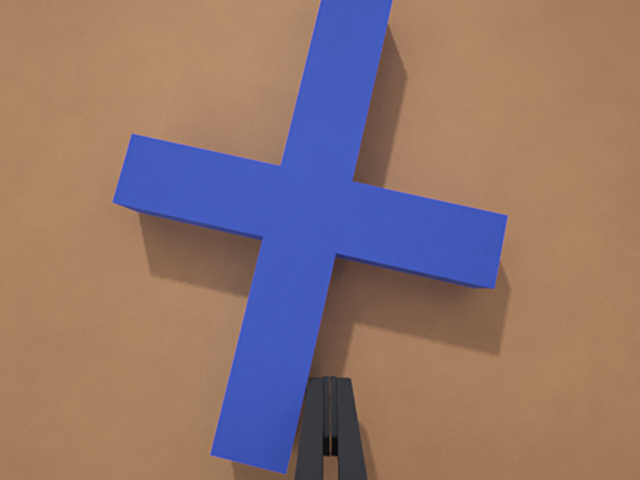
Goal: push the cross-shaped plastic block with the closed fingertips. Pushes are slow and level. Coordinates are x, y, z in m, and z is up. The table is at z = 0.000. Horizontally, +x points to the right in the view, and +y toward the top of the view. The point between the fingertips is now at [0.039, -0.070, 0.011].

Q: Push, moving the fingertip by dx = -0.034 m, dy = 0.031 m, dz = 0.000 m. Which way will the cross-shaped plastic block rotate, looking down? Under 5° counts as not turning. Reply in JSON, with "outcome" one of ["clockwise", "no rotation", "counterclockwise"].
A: {"outcome": "clockwise"}
